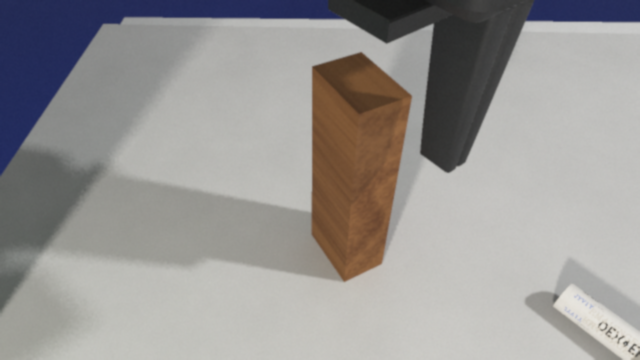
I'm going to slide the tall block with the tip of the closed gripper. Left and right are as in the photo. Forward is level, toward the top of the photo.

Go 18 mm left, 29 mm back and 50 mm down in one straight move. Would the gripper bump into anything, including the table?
No.
